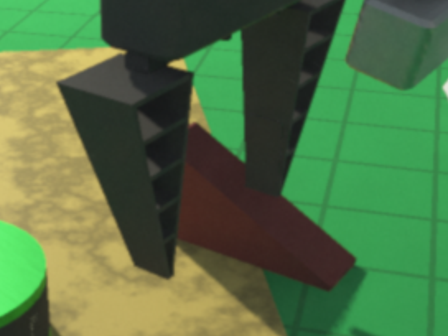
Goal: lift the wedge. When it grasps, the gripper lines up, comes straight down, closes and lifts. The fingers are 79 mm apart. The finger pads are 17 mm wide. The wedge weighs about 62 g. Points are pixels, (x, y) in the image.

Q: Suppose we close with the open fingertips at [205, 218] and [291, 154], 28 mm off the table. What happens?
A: It's held firmly, and lifts cleanly.
